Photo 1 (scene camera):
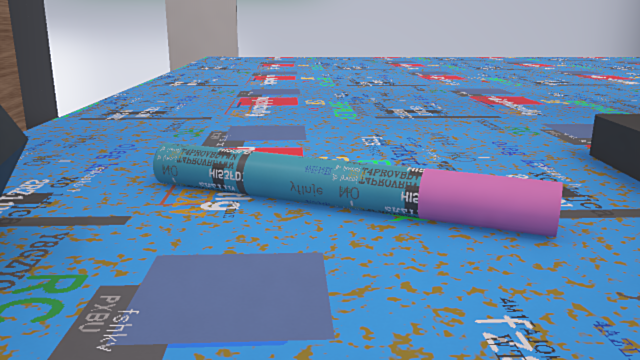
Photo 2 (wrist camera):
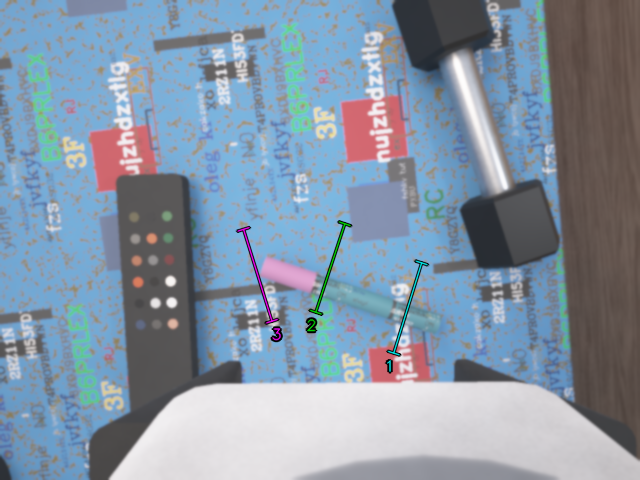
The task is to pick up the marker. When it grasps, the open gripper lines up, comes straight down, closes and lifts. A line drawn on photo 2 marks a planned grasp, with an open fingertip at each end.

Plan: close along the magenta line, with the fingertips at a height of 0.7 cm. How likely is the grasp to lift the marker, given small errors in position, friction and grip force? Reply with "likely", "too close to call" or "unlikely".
unlikely

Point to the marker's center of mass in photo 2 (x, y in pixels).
(350, 295)
